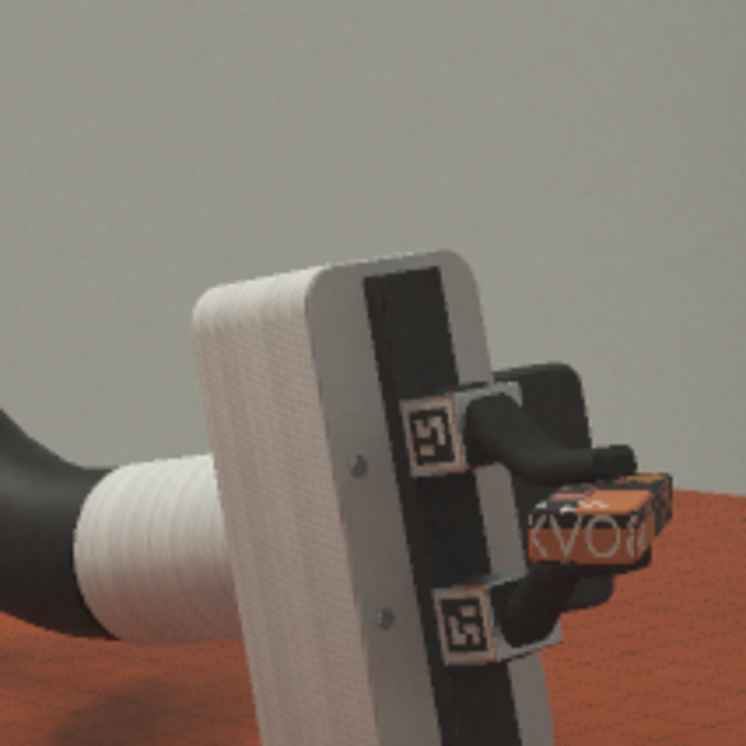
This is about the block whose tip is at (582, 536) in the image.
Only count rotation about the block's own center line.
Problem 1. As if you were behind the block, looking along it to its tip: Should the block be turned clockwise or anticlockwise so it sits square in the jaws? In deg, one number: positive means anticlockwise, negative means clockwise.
-9
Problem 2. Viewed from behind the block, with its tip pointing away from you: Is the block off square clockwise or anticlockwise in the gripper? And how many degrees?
9° anticlockwise
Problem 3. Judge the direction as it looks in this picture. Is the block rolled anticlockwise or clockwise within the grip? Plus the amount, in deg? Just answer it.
9° clockwise
